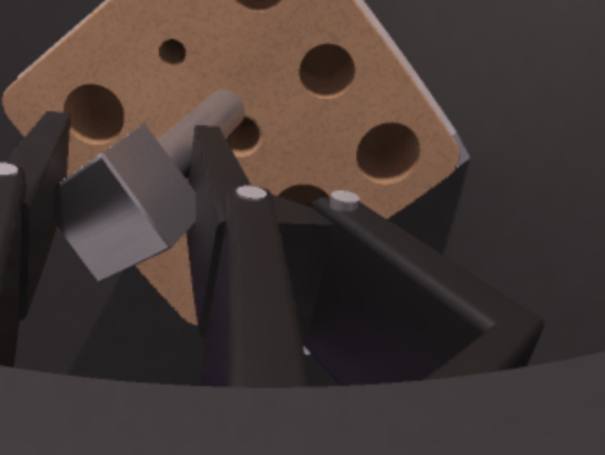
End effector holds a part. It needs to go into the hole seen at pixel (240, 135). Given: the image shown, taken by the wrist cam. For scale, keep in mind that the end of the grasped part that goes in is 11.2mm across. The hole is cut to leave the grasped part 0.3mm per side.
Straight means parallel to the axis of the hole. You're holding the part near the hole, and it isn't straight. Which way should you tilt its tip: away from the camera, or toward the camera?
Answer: away
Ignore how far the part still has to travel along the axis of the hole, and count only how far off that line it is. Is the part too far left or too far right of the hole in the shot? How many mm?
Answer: Left, 5.8 mm
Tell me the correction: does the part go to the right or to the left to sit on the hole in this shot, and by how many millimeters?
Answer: To the right, 5.8 millimeters
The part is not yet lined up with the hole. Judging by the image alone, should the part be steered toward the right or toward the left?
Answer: Toward the right
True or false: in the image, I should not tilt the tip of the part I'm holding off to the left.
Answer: False
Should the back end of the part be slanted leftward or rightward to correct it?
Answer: It should be slanted rightward.
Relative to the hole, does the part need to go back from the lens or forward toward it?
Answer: Back from the lens, 11.6 mm.
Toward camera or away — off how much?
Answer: 11.6 mm toward the camera.
